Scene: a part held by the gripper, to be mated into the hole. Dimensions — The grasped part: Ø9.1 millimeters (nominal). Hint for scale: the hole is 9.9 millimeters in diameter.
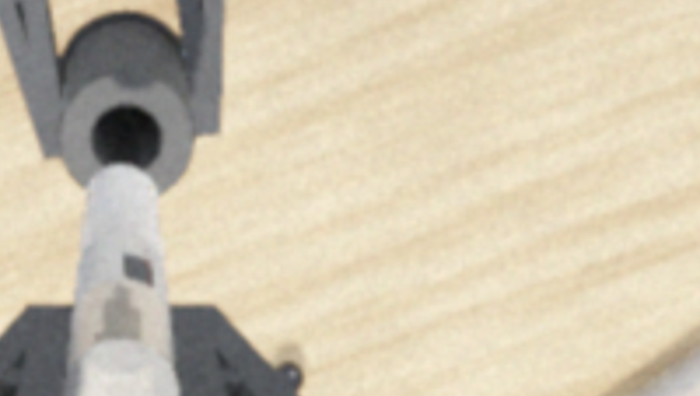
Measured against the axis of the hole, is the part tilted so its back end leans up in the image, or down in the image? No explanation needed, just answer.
Up

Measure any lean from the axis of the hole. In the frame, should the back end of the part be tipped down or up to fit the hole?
down

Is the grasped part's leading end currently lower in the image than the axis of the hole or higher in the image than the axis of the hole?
Lower

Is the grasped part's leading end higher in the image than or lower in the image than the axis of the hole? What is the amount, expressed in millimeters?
2.2 mm lower
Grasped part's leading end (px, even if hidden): (120, 200)
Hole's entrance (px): (126, 139)
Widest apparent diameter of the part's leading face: 66 px
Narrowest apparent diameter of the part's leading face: 65 px
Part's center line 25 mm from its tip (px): (120, 246)
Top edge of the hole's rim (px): (126, 103)
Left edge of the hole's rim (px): (89, 139)
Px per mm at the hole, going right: 7.4
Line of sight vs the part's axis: 12 degrees
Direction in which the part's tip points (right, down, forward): [0.01, -0.31, 0.95]
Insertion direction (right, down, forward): [0.01, -0.39, 0.92]
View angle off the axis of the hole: 14 degrees

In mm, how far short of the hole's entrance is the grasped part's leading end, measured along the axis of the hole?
Unclear from nearly end-on: probably 14 to 38 mm. A look from the side would help.
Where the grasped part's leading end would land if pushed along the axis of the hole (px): (120, 155)
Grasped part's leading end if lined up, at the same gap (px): (127, 183)
